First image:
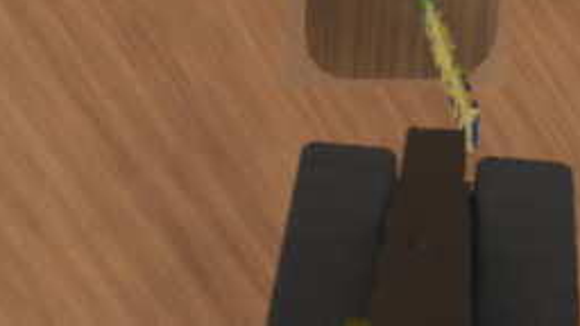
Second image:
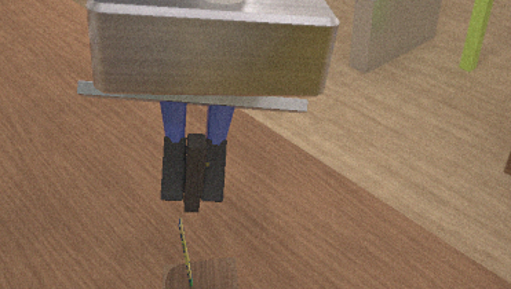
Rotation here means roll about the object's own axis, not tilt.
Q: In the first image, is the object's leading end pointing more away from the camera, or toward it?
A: Away
